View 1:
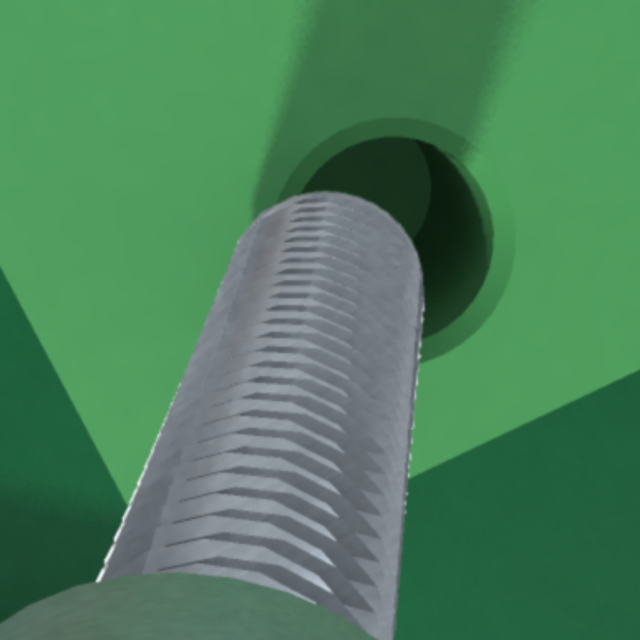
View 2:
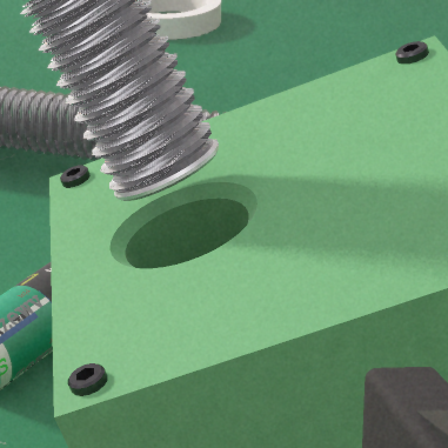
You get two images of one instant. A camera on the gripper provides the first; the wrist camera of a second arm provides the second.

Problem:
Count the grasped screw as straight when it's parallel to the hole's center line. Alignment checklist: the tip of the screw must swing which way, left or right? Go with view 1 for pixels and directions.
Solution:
left
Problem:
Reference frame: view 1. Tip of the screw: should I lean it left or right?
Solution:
Left.
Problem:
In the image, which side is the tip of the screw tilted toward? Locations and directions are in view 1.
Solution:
Right
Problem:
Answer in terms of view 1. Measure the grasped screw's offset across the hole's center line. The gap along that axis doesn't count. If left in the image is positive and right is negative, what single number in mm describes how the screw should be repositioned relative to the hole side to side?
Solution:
-7 mm
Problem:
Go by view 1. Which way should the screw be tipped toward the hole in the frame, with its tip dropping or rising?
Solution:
dropping
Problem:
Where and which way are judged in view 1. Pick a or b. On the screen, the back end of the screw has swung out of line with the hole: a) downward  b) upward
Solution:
a
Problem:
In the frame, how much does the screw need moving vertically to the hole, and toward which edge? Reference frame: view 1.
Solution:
3 mm, toward the top edge
